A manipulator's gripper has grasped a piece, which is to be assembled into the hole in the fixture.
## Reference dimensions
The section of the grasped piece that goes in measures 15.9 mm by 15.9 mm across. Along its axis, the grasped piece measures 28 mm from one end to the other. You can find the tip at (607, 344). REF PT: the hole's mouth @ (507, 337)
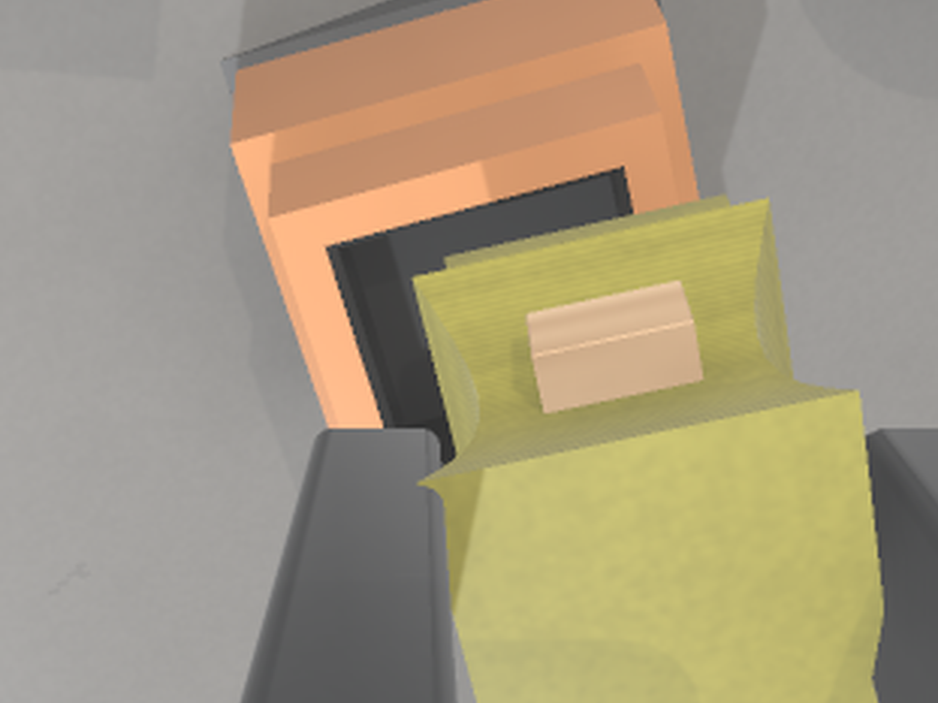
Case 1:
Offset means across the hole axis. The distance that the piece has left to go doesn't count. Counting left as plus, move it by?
6 mm
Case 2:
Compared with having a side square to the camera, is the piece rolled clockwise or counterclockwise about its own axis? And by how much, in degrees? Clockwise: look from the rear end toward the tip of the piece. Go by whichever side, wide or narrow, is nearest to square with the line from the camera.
clockwise, 1.5°
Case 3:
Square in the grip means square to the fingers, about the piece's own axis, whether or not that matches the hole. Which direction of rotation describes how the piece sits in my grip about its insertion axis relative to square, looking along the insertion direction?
Counterclockwise
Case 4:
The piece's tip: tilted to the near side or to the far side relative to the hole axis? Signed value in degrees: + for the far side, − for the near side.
3.1
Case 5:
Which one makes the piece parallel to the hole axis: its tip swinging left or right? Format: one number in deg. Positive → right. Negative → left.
-1.5
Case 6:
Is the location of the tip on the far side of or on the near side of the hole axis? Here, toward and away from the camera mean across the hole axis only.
near side
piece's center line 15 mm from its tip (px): (636, 474)
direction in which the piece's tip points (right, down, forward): [0.00, -0.54, 0.84]
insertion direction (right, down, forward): [-0.04, -0.58, 0.81]
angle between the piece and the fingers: 0.0°
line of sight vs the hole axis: 29.4°
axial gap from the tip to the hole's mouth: 7 mm
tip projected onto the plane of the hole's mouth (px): (591, 288)
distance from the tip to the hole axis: 6 mm
